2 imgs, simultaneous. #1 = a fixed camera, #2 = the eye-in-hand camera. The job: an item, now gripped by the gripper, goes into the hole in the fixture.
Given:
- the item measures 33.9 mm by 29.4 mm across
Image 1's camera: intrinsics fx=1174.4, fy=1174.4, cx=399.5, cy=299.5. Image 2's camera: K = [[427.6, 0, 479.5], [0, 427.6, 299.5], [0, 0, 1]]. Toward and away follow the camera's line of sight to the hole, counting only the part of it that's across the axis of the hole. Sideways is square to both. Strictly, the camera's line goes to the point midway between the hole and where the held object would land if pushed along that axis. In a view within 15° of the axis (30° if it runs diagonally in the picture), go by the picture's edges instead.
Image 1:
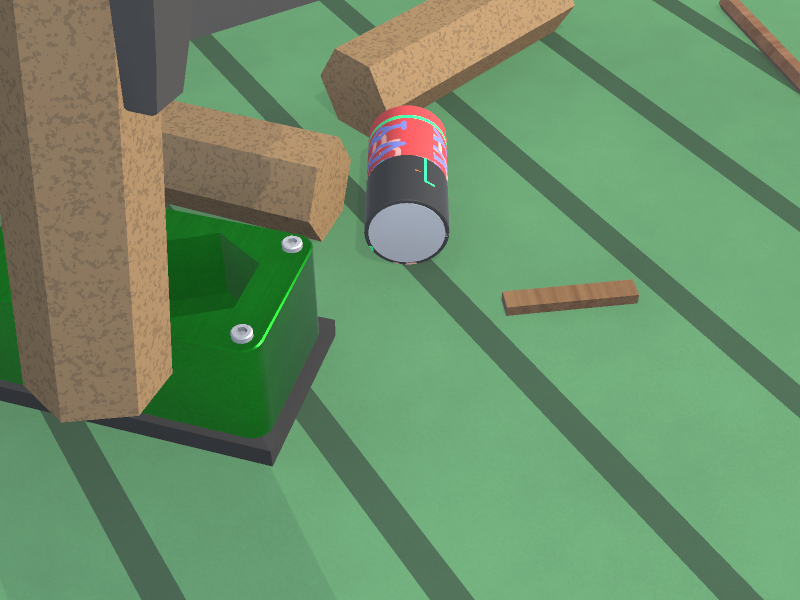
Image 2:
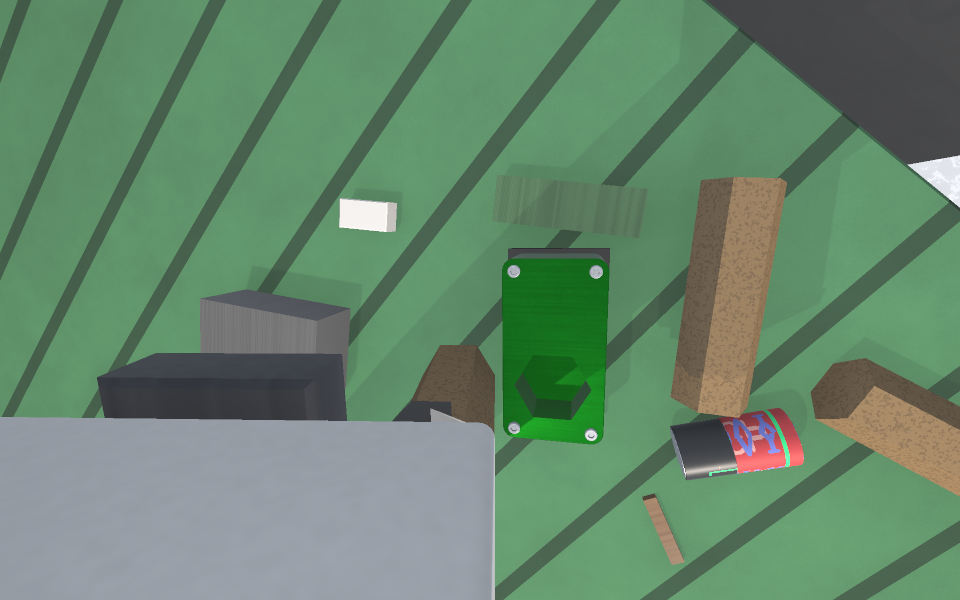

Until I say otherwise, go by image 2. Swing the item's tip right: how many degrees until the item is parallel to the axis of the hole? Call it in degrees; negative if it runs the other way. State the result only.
+10

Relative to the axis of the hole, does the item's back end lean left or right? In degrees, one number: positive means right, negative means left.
+10

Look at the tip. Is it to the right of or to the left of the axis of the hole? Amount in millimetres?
Left, 41.3 mm

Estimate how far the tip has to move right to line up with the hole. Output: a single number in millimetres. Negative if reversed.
+41.3
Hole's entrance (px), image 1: (193, 274)
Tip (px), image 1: (98, 378)
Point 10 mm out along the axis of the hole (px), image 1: (188, 245)
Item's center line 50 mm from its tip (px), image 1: (82, 191)
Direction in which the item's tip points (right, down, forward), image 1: [-0.07, 0.83, 0.56]
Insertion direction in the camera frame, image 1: [0.00, 0.73, 0.69]
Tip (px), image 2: (458, 375)
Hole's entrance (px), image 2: (552, 387)
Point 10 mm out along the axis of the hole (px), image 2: (550, 396)
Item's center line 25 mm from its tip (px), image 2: (453, 397)
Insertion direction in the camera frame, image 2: [0.22, -0.17, 0.96]
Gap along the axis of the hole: 3.2 mm
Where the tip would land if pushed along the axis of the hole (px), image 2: (460, 372)
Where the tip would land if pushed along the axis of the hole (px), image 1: (101, 387)

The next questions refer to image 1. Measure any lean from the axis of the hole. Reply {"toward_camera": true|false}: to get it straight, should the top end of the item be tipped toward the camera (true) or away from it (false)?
{"toward_camera": true}

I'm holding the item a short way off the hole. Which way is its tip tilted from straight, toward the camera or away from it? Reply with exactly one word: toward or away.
toward

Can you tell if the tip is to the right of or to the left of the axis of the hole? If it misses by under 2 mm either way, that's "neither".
Left
